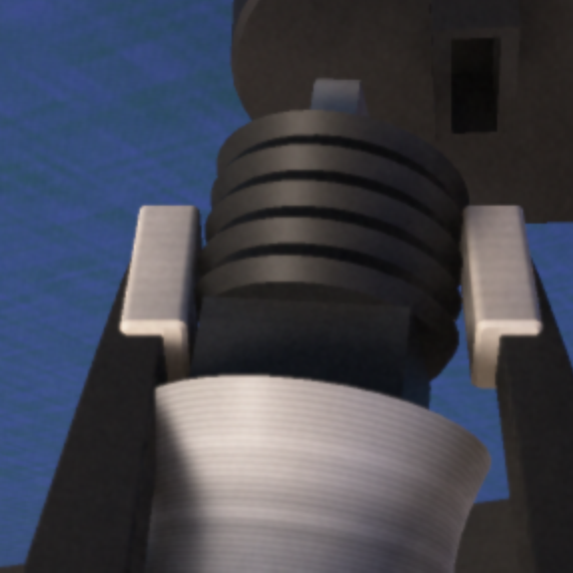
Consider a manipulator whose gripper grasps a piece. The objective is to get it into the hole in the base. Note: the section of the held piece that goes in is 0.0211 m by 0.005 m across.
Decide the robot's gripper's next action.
Swing the piece's rear end 7° to the right, pivoting on its tip. Turn it 4° clockwise, as seen from its rear end. Move the piece 14 mm to the right and 1 mm toward the viewer. Then guide it straight in.
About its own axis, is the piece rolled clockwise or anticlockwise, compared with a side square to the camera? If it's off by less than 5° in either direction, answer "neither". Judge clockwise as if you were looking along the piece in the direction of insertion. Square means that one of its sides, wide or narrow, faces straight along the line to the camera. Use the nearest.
anticlockwise
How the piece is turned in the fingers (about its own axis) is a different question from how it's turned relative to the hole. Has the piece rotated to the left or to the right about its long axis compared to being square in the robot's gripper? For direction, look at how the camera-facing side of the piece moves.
left
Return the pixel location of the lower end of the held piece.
x=351, y=125
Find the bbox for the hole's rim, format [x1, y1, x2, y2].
[450, 37, 501, 133]
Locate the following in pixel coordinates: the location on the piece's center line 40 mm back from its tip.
x=307, y=471
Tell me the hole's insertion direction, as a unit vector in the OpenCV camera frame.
[0.00, -0.86, 0.50]
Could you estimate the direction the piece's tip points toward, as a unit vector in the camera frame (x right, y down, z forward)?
[0.12, -0.85, 0.51]
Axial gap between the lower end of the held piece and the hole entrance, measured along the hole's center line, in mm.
4 mm
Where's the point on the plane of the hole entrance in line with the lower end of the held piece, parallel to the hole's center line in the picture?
x=350, y=98
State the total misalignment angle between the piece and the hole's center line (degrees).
7°
